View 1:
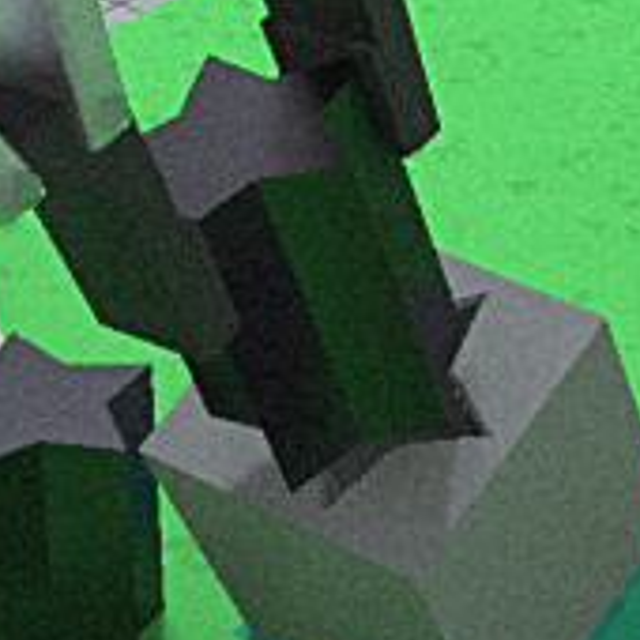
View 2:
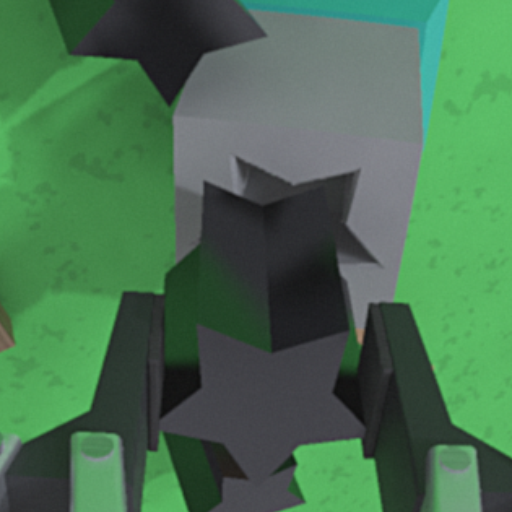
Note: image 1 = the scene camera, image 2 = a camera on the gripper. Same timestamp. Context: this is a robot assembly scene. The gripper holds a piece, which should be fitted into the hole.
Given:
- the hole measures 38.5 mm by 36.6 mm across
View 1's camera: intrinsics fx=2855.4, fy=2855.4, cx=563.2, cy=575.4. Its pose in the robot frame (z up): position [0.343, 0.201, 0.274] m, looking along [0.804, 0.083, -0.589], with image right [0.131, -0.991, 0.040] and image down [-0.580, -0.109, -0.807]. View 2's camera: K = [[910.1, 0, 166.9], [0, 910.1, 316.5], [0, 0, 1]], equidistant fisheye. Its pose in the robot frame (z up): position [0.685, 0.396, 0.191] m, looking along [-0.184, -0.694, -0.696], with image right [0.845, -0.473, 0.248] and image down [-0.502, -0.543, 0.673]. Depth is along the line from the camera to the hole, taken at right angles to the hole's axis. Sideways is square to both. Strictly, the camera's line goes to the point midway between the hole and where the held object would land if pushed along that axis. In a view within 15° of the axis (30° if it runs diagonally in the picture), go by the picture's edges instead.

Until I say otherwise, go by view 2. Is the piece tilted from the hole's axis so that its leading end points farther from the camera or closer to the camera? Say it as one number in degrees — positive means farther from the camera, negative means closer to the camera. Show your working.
Leading end at (258, 252)
30 mm back along its center line: (263, 343)
If it were straight, that would be at (236, 358)
The difference has a component of 16.7 px closer to the camera
At about 3.85 px/mm, that's 16.7 / 3.85 = 4.3 mm
Its rear end leans asin(4.3 / 30) = 8° that way, so its leading end points farther from the camera
Answer: 8
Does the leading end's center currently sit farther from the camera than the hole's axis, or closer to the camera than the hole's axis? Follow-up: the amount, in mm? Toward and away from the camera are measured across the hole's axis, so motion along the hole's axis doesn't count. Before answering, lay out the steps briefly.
View 2: leading end at (258, 252), hole at (289, 231)
View 1: leading end at (344, 392), hole at (370, 384)
Let g be the gap along the axis, d the offset away from view 2's camera, and s the offset to the right in view 2
s ≈ -5.4 mm
In view 2 it looks 5.3 mm out along the axis: 0.63 g + 0.78 d + 0.02 s = 5.3
In view 1 it looks 0.5 mm out along the axis: 0.64 g - 0.67 d + 0.37 s = 0.5
Solving: g = 6.0 mm, d = 2.0 mm
Answer: Farther, 2.0 mm
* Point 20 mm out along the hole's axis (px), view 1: (329, 299)
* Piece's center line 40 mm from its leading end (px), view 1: (253, 170)
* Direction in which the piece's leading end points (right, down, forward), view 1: [0.24, 0.68, 0.70]
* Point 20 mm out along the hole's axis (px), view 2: (278, 296)
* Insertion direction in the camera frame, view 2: [0.20, -0.69, 0.70]
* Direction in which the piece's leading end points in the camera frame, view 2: [0.06, -0.60, 0.80]
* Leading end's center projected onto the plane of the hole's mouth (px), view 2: (262, 233)
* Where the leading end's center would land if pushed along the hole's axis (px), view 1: (357, 417)
